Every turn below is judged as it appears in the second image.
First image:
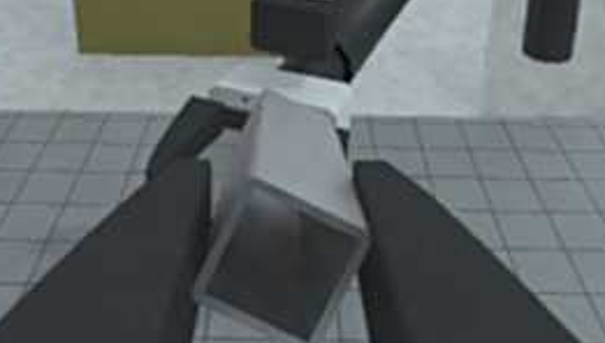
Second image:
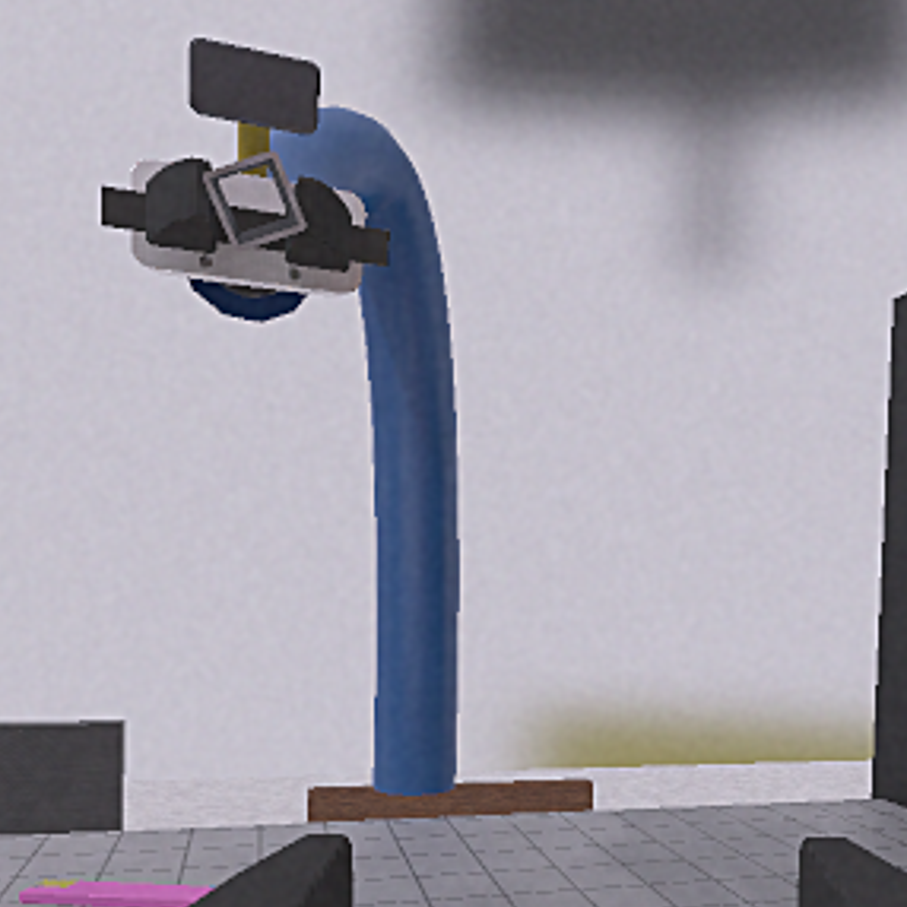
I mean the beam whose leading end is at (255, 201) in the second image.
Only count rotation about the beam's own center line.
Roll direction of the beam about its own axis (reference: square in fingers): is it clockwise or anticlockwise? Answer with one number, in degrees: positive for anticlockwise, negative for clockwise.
26
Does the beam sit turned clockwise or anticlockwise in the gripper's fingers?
Anticlockwise
